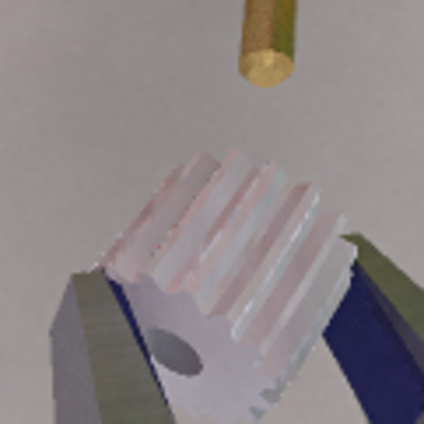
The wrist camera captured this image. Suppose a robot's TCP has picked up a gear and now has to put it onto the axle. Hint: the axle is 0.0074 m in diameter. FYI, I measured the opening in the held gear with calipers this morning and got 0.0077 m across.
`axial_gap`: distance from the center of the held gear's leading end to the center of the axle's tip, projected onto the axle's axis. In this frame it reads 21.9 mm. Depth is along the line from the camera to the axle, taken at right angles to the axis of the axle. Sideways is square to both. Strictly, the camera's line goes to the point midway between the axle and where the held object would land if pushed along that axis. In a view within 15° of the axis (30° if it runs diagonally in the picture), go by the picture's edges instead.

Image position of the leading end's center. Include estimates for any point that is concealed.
(257,232)
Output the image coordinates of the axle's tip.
(265,76)
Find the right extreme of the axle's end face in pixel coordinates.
(283,77)
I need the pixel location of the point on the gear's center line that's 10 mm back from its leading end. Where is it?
(211,299)
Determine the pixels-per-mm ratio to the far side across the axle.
4.5
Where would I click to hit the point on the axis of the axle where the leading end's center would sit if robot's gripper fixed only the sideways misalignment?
(244,238)
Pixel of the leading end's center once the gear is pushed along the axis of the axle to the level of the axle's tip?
(277,68)
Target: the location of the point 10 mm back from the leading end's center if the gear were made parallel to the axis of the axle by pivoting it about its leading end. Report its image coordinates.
(243,316)
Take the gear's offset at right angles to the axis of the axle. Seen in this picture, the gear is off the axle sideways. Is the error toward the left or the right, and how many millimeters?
Toward the right, 1.5 mm
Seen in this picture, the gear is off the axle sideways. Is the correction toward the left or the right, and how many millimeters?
Toward the left, 1.5 mm
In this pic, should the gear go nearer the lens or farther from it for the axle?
Farther
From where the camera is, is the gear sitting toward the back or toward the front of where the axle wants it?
front
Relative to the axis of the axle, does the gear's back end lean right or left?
left
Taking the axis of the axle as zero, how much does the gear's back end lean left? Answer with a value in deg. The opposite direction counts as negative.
22
